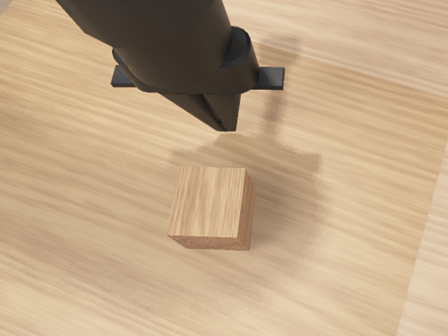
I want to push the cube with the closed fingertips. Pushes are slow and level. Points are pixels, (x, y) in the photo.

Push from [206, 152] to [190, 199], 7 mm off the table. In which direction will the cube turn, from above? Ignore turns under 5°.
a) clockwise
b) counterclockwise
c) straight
b
